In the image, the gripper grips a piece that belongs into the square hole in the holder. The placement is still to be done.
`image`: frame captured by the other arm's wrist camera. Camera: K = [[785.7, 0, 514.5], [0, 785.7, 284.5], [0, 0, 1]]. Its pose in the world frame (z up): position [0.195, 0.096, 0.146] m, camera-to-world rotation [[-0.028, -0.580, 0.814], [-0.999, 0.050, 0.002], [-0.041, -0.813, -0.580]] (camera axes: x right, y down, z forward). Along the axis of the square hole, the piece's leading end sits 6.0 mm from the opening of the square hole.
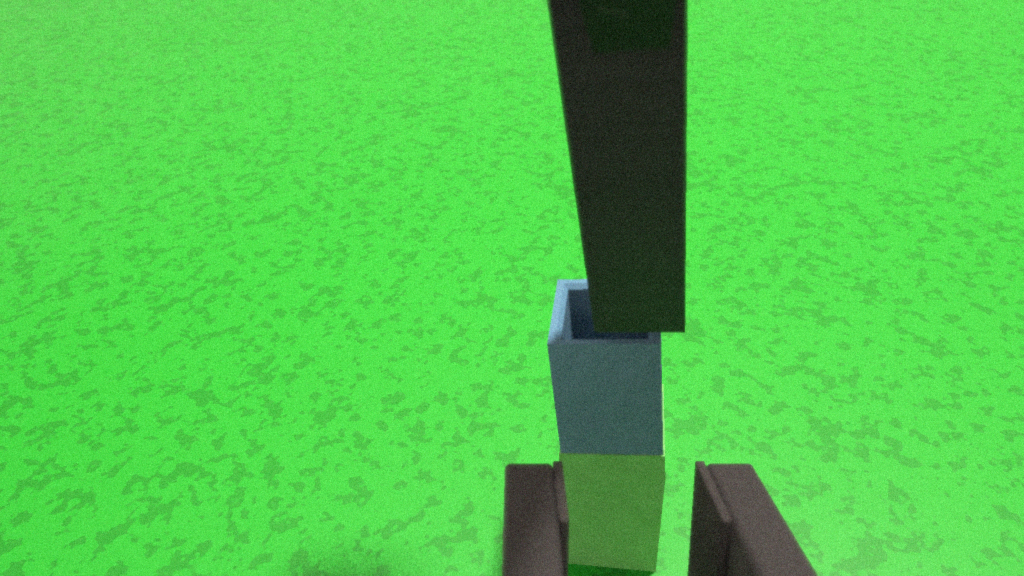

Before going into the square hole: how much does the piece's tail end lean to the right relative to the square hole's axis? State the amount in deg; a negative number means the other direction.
-1
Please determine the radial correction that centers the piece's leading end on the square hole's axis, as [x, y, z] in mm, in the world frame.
[5.6, 5.3, -0.5]
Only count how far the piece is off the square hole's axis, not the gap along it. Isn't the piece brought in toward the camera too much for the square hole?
Yes
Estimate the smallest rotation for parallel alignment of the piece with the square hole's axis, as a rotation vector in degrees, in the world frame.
[3, 15, -1]
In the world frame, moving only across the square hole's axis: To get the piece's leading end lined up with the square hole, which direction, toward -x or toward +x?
+x
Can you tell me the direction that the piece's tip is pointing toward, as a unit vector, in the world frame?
[0.25, -0.13, -0.96]
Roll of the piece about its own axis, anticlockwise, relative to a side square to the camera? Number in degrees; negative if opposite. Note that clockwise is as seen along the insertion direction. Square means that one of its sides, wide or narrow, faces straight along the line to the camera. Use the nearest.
-4
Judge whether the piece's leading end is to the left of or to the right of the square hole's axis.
Right
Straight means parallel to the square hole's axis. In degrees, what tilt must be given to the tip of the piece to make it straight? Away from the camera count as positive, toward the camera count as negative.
-15°
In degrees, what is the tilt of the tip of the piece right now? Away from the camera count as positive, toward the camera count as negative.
+15°
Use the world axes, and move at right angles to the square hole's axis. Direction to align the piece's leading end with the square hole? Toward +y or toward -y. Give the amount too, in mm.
+y, 5.3 mm
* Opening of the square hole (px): (606, 309)
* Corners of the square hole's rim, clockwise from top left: (567, 285), (648, 284), (648, 335), (560, 336)
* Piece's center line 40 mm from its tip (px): (627, 104)
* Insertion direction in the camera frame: [0.12, 0.81, 0.57]
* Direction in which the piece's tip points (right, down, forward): [0.16, 0.63, 0.76]
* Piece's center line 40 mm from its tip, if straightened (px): (631, 63)
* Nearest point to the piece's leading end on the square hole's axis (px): (604, 282)
